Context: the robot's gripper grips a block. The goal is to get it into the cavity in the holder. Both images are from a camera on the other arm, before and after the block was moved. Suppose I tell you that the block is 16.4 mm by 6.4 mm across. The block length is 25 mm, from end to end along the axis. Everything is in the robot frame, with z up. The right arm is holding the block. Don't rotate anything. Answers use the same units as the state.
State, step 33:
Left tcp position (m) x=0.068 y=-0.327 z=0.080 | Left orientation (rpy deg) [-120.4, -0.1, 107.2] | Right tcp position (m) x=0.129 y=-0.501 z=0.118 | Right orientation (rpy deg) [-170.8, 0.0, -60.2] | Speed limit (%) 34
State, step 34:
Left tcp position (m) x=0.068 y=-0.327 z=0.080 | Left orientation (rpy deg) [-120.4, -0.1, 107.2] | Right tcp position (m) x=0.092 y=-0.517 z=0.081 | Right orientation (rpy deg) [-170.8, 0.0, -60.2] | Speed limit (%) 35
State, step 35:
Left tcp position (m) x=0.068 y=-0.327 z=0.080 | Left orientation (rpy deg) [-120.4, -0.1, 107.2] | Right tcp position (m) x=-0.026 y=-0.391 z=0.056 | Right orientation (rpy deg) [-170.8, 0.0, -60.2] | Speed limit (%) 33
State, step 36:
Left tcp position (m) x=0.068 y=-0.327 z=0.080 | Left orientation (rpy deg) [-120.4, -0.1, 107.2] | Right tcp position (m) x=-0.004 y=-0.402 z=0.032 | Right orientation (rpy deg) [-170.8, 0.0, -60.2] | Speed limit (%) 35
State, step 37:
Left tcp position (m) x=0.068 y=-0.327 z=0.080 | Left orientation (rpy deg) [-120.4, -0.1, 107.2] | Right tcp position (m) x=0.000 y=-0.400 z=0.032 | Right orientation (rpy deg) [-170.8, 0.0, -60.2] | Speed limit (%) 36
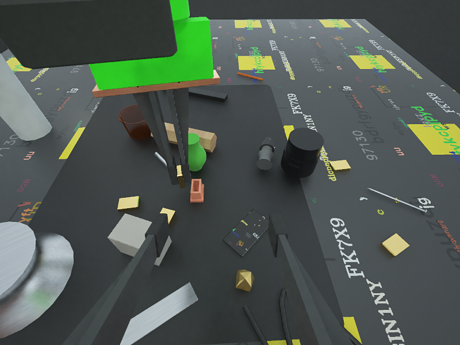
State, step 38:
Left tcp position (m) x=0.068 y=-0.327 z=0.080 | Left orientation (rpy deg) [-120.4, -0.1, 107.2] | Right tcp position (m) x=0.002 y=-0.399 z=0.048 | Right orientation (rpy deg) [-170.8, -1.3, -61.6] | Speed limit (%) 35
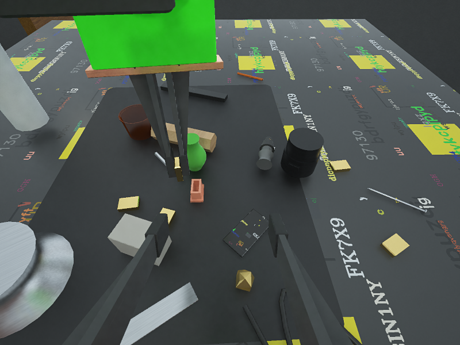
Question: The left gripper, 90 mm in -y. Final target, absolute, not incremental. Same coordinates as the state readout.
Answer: x=0.068 y=-0.417 z=0.080
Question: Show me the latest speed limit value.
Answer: 35%
